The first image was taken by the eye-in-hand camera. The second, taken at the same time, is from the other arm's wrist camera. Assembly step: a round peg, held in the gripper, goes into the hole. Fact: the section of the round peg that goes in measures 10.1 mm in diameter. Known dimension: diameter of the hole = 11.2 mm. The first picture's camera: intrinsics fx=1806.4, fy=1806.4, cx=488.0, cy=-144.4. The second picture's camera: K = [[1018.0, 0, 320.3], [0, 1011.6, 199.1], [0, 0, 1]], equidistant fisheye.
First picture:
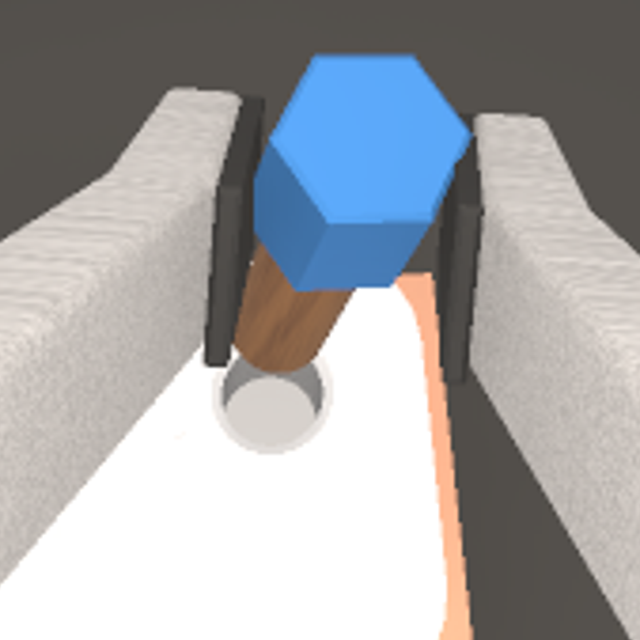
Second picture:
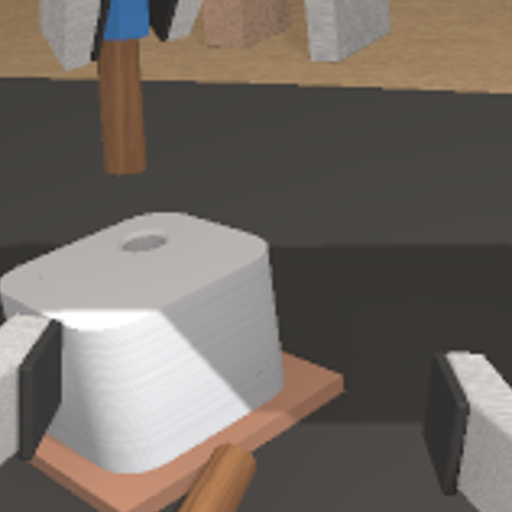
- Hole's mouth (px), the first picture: (272, 391)
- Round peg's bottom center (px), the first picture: (278, 324)
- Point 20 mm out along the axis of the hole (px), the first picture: (277, 345)
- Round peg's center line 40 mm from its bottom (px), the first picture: (353, 175)
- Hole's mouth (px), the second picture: (143, 240)
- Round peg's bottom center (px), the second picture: (126, 170)
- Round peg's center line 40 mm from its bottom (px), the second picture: (114, 3)
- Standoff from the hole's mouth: 18 mm
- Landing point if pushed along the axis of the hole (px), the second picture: (137, 237)
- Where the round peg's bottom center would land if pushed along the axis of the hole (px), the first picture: (273, 366)
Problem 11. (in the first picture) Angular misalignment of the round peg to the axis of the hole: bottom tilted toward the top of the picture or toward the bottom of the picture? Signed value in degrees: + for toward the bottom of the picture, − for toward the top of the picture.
+3.3
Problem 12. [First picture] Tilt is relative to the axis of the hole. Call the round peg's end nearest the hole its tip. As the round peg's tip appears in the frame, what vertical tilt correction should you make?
Tip tilted up
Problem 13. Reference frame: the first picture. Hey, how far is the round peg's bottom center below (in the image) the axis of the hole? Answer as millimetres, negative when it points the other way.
-3
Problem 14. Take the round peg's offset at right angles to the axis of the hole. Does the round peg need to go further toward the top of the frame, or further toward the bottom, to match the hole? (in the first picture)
Further toward the bottom
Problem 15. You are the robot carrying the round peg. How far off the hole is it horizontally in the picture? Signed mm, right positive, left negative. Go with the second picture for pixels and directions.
-1 mm
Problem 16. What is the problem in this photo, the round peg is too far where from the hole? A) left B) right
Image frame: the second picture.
A
